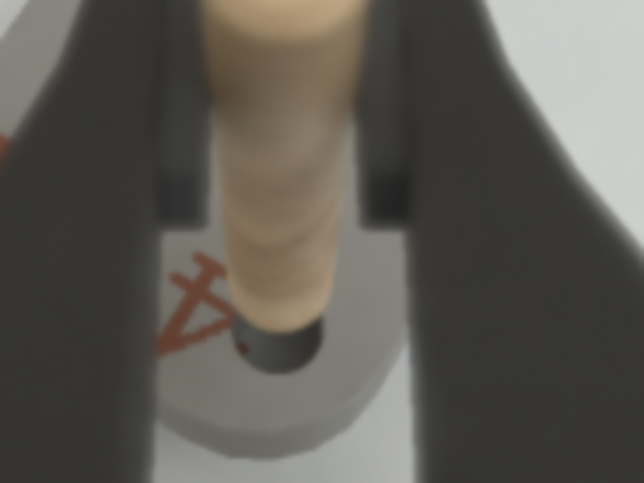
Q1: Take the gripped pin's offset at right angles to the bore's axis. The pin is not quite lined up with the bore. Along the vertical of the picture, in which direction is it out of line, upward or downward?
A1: Downward
